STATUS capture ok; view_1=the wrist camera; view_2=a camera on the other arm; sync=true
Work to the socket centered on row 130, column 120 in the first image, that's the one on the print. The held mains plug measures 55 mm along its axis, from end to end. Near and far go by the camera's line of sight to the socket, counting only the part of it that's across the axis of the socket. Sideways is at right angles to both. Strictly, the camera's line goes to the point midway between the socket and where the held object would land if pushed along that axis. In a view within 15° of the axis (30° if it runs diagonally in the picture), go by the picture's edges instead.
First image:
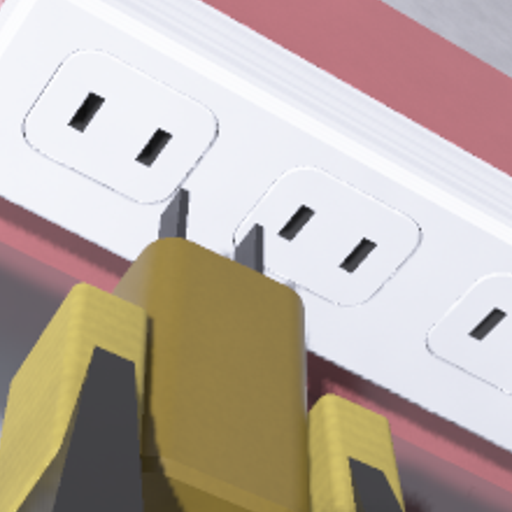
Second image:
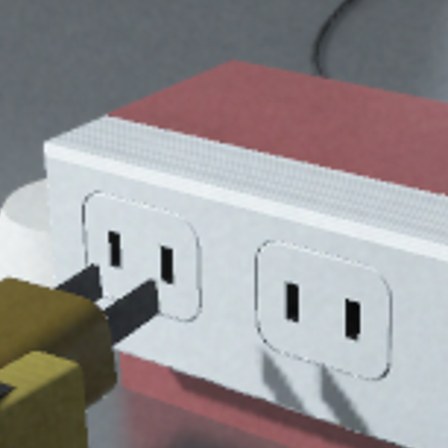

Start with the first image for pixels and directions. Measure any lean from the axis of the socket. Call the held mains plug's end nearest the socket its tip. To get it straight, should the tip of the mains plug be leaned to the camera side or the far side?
Lean it 3° to the far side.
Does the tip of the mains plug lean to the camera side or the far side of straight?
It leans to the camera side, by 3°.
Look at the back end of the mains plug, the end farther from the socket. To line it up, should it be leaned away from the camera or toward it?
Toward it
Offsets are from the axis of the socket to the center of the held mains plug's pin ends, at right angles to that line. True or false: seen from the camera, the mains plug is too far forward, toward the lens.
False
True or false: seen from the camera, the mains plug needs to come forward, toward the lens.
True
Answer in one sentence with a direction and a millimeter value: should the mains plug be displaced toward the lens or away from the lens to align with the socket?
It should be displaced 0.9 mm toward the lens.
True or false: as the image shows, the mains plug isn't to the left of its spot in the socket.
True
